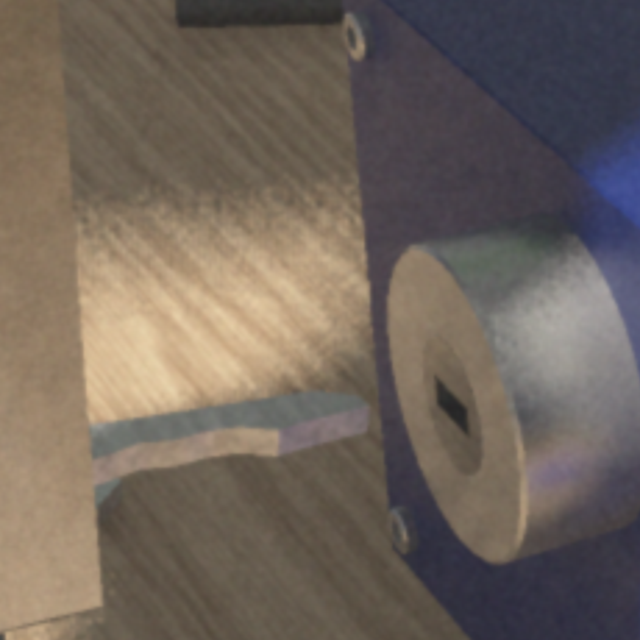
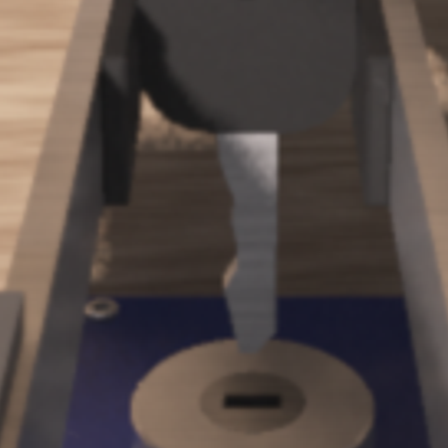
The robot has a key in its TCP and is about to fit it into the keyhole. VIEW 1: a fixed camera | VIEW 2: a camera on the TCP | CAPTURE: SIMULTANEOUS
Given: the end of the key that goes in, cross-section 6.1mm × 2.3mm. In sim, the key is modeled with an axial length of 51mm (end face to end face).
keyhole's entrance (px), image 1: [452, 406]
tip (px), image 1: [363, 413]
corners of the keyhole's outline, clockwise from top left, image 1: [434, 373], [467, 408], [470, 438], [437, 403]
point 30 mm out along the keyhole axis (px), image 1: [112, 502]
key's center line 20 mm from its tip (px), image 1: [133, 449]
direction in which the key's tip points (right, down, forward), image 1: [0.90, -0.14, 0.42]
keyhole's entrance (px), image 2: [252, 401]
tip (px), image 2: [247, 346]
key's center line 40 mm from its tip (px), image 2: [246, 28]
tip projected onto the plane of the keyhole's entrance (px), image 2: [247, 411]
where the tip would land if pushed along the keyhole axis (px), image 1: [453, 388]

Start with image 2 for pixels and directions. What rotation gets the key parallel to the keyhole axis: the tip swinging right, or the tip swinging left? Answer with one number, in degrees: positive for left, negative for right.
0

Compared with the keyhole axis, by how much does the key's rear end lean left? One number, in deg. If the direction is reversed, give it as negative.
0

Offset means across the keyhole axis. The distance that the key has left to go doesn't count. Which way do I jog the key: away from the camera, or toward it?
away

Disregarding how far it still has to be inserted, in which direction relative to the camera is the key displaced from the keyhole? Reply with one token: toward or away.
toward

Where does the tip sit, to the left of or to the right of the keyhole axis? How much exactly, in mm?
left, 0.5 mm

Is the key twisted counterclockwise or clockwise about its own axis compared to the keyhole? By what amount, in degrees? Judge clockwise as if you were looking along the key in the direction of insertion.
0°

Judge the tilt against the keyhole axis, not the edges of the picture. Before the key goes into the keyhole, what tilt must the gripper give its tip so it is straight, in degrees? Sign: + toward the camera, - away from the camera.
+8°

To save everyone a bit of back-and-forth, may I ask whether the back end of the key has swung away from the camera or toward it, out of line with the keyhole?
Toward

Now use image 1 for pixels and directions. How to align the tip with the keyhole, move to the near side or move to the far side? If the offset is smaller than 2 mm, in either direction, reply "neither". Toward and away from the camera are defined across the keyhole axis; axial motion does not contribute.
neither

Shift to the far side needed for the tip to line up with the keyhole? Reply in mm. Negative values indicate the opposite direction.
1.5
